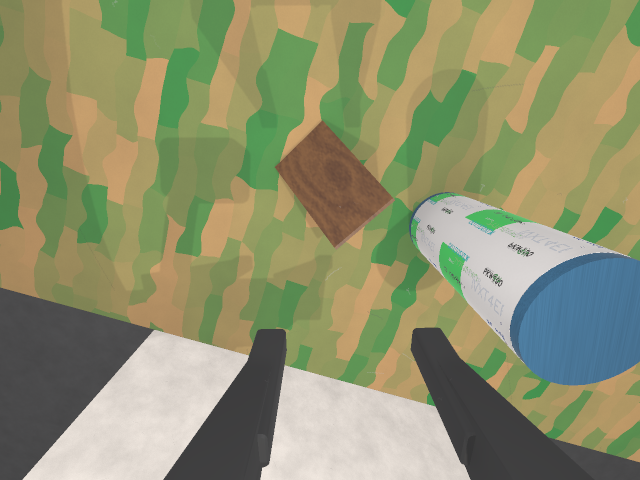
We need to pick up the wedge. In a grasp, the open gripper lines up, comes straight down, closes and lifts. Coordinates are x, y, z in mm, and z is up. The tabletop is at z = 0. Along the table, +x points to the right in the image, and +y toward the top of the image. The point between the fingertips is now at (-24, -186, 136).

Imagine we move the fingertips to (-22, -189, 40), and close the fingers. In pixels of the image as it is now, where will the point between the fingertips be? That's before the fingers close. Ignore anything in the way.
(338, 250)

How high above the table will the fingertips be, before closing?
40 mm

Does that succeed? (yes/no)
no

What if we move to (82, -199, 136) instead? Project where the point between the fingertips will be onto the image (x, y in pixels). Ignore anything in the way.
(636, 368)
